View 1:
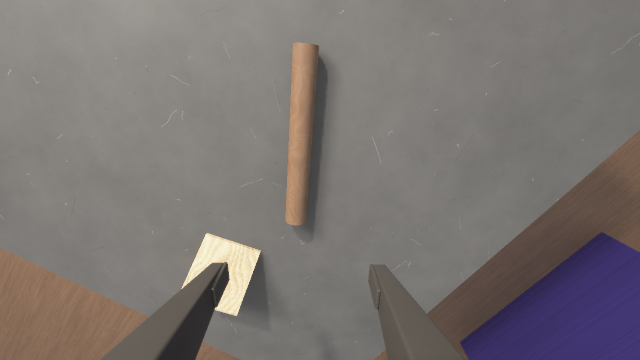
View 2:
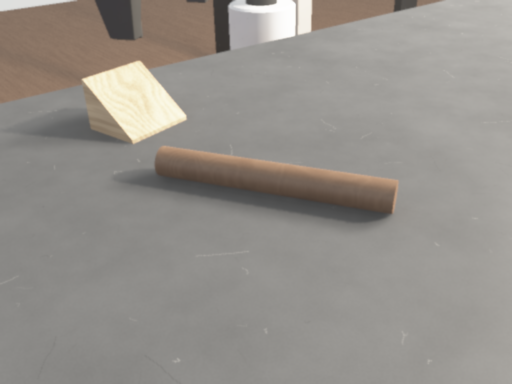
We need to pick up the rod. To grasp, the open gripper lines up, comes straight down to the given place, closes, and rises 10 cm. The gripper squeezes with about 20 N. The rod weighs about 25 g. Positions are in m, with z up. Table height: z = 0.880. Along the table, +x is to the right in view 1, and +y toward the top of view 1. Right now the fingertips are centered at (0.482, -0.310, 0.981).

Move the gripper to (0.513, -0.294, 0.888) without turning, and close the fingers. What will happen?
A finger hits the rod on the way in.

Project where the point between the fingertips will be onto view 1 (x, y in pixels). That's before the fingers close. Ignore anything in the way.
(341, 184)

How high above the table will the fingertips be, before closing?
0.008 m

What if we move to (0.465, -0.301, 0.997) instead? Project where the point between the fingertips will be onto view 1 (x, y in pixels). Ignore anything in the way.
(263, 279)

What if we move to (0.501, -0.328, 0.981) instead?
(332, 295)
